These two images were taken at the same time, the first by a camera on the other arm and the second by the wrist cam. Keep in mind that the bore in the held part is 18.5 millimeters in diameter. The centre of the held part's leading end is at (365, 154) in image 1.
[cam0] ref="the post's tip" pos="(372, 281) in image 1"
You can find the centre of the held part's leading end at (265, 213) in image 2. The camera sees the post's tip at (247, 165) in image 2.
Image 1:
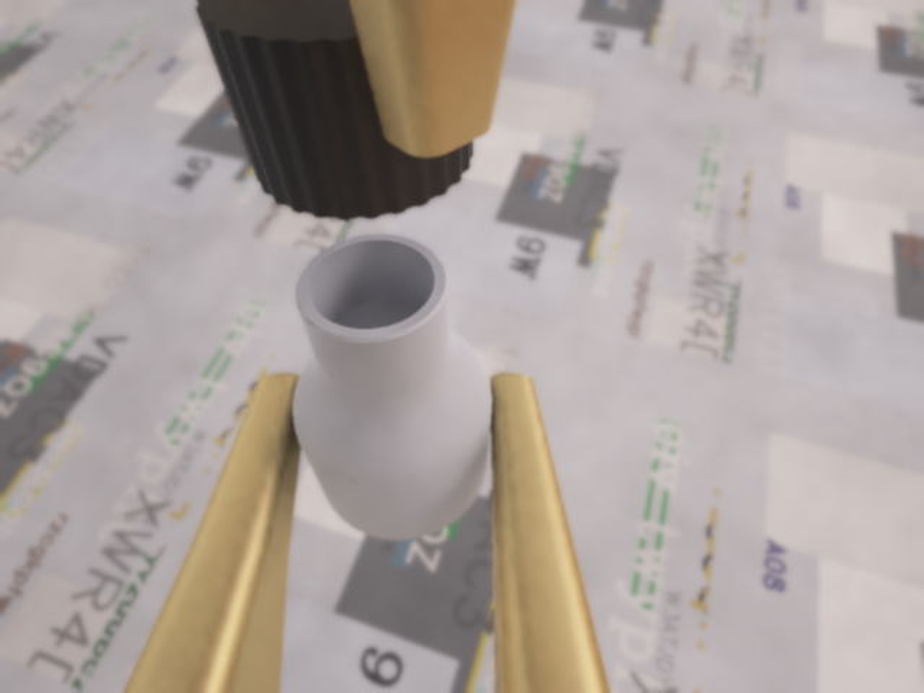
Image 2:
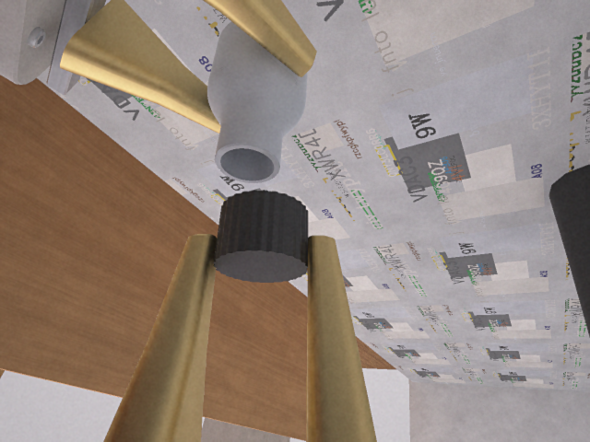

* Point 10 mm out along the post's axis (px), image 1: (358, 207)
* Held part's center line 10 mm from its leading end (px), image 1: (347, 51)
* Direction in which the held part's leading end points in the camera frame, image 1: [0.02, 0.64, 0.77]
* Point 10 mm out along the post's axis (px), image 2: (242, 198)
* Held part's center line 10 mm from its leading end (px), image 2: (262, 248)
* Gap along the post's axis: 11 mm
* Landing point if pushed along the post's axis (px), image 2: (269, 176)
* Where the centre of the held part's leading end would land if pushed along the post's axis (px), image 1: (379, 239)
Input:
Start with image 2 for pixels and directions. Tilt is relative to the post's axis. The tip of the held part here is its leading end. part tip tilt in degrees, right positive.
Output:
-2
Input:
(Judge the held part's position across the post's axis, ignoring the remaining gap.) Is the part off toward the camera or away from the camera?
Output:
away from the camera
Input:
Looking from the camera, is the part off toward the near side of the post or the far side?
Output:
Far side
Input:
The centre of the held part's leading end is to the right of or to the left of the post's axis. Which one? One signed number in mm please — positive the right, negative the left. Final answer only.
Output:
6
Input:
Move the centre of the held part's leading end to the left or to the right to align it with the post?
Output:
Left
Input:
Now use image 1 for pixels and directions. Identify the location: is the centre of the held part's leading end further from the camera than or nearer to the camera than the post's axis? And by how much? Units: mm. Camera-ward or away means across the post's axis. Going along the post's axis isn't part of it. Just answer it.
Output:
7 mm further
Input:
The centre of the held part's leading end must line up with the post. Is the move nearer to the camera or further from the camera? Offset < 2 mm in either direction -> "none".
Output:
Nearer
